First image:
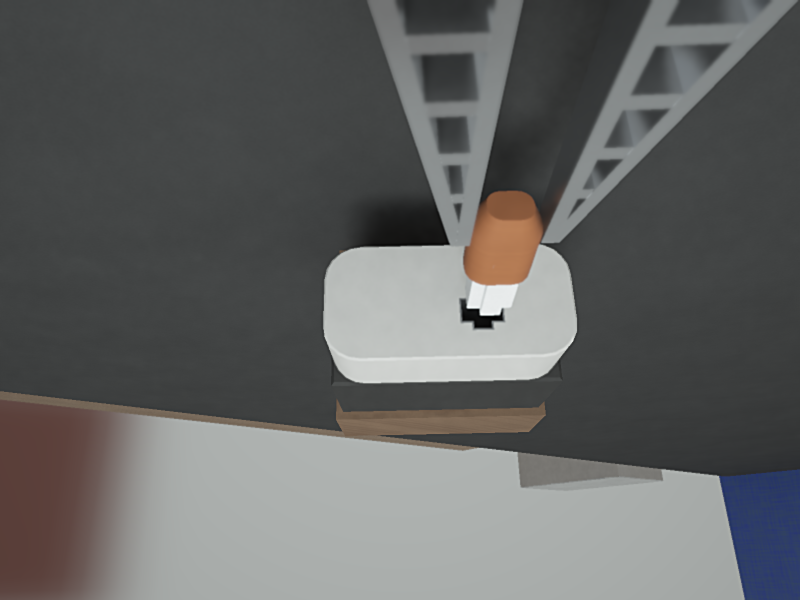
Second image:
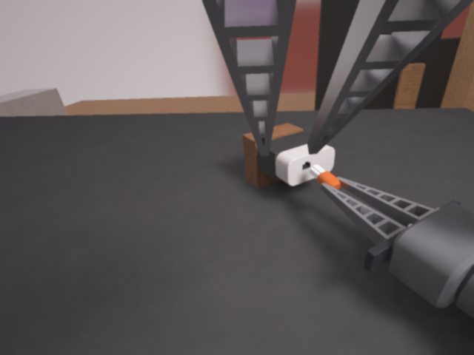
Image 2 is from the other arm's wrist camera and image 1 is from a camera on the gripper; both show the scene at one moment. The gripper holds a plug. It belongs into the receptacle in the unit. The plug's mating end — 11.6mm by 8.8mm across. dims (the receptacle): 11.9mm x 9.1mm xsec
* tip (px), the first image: [487, 297]
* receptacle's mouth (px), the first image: [481, 310]
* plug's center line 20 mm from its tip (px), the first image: [498, 253]
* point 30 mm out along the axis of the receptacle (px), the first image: [495, 265]
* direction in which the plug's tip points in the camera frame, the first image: [-0.02, 0.53, 0.85]
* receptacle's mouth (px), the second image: [306, 166]
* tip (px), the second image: [313, 169]
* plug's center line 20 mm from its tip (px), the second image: [325, 178]
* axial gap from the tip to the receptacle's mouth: 13 mm
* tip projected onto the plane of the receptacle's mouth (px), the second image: [306, 165]
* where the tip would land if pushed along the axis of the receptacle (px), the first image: [482, 314]

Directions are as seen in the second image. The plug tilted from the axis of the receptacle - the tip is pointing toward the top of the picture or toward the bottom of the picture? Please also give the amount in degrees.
9° up

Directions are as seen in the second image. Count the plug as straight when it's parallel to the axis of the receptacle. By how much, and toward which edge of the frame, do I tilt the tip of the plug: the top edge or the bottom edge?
9° toward the bottom edge

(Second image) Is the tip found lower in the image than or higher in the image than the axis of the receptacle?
higher

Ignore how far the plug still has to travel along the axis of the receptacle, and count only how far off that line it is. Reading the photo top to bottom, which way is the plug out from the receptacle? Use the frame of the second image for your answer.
Toward the top

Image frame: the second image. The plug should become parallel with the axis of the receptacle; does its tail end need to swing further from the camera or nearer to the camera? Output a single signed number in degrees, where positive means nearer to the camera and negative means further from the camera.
5

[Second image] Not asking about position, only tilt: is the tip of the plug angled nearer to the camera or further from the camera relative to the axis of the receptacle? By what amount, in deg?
5° nearer

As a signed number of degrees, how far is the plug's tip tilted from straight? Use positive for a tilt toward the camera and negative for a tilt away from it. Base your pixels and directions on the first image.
+10°

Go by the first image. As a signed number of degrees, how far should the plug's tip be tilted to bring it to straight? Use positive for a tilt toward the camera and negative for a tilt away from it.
-10°
